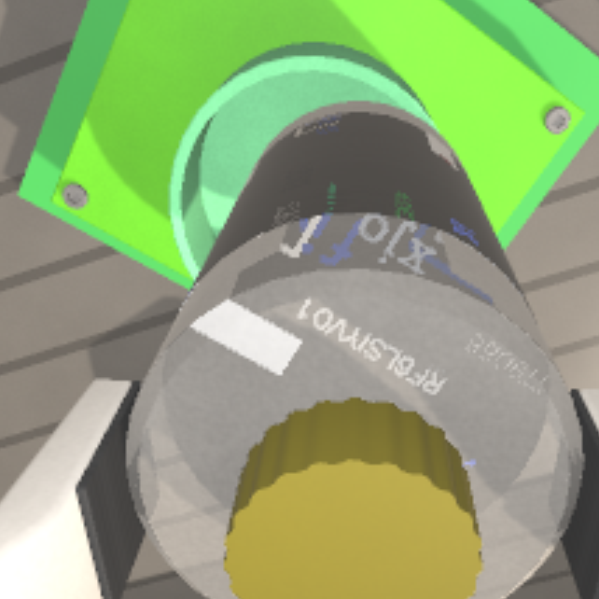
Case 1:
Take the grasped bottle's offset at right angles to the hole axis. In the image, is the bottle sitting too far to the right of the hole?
Yes

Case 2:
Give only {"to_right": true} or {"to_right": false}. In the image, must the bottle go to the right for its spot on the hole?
{"to_right": false}

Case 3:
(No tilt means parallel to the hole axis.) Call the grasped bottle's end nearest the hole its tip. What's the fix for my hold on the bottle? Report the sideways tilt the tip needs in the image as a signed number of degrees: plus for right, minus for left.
-2°
